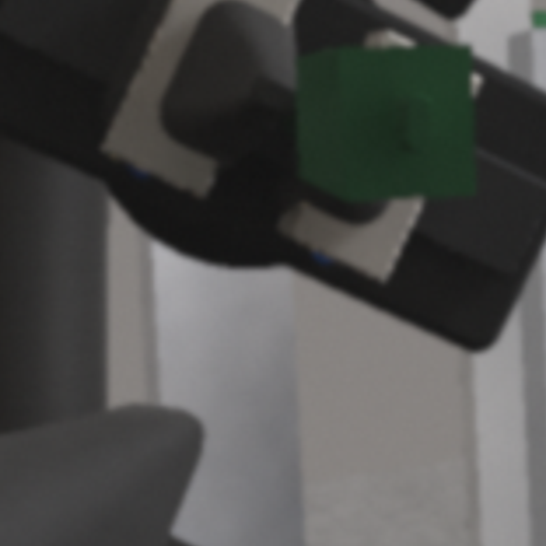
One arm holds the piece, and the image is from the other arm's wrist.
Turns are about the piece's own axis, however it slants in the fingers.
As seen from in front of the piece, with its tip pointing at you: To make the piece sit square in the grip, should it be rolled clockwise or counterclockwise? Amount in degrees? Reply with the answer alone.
Clockwise, 28°
